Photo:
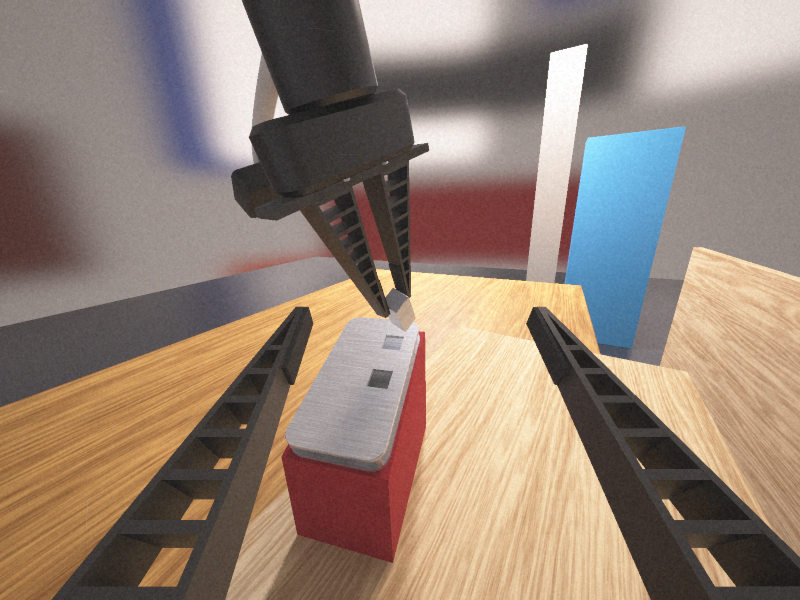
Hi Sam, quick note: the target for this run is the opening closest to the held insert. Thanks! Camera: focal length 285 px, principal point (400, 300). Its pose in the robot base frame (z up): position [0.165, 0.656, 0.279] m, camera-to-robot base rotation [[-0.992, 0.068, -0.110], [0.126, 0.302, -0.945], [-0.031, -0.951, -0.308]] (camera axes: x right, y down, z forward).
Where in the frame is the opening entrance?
(392, 342)
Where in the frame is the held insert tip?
(403, 320)
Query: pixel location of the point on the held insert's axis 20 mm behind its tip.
(400, 312)
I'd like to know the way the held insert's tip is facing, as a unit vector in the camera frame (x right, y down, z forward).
[0.17, 0.43, 0.88]
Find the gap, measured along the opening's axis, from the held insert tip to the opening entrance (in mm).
27
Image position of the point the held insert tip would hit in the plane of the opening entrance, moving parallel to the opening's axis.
(406, 340)
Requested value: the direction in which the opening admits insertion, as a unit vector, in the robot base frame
[-0.12, -0.30, -0.95]
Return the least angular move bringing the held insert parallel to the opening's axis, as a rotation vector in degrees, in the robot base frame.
[26, -9, -1]
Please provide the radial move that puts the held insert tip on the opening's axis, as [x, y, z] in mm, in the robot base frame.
[14.3, -1.1, -1.5]
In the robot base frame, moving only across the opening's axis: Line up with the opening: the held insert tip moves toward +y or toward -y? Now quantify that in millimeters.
1 mm -y
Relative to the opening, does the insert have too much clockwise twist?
Yes.
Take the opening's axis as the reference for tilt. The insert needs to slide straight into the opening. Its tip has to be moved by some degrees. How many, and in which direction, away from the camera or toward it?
27 degrees, toward the camera.
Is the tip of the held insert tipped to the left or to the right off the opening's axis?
Right
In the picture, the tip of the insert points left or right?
right
